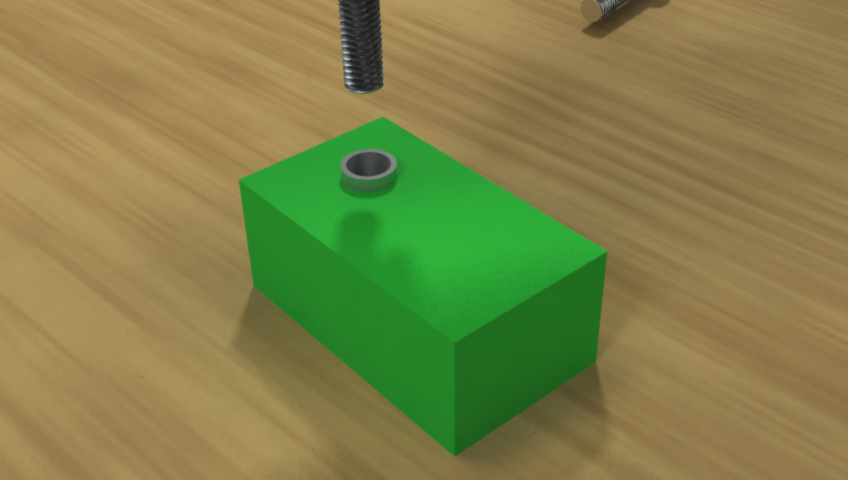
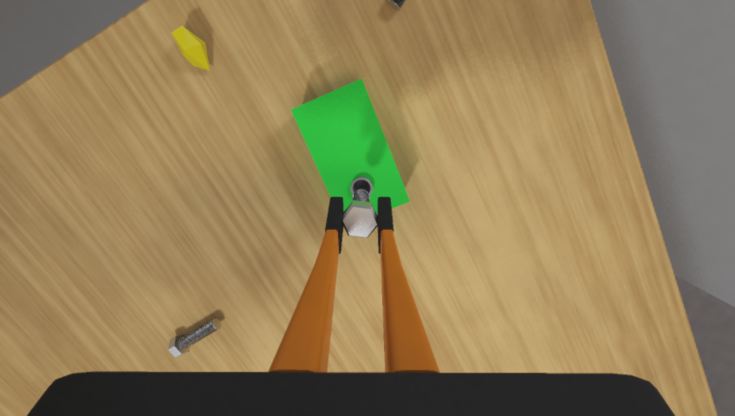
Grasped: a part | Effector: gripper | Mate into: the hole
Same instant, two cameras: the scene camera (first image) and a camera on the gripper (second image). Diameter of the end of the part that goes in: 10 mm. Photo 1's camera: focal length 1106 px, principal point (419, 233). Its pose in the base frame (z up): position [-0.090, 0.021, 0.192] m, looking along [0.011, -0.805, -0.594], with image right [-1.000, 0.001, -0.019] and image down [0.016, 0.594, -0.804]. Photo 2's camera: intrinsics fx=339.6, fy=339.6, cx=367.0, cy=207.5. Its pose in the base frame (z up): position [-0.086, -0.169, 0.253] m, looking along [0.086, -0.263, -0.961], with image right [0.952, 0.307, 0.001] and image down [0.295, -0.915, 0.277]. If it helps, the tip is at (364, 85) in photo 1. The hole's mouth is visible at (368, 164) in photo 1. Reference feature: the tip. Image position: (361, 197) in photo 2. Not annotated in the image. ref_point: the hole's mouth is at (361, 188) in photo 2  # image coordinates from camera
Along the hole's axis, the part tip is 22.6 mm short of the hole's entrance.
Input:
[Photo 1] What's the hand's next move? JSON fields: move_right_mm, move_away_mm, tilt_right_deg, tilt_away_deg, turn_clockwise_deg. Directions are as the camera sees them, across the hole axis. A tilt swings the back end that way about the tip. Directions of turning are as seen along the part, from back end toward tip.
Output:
{"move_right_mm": 0.0, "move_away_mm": -0.1, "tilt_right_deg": 0, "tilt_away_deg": 0, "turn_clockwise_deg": 0}
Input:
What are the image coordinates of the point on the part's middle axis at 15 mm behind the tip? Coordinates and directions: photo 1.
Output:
(360, 28)
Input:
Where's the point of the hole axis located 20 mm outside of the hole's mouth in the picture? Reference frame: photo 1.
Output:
(364, 95)
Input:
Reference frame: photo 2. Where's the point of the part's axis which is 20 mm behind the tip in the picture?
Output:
(360, 206)
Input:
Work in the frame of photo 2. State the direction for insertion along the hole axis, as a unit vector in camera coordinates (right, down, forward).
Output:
[0.00, -0.28, 0.96]
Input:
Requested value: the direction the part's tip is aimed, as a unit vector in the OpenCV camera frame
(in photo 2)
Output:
[-0.01, -0.29, 0.96]
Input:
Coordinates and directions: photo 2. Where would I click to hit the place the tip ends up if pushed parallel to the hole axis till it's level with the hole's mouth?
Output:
(361, 188)
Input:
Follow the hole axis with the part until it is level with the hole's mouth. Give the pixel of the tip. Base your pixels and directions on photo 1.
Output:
(368, 163)
